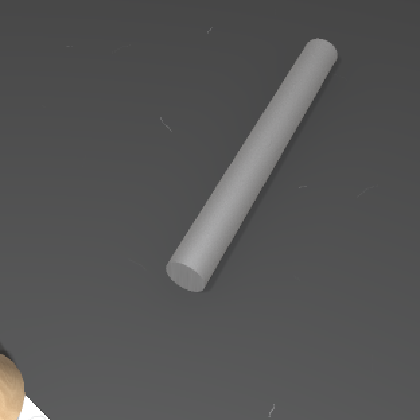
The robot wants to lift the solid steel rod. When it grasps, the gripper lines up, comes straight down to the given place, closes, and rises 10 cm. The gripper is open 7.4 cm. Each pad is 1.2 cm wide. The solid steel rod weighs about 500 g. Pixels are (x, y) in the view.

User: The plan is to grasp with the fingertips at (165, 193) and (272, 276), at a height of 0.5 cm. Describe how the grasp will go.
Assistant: It swings in the fingers, since they grip too far from its center of mass.
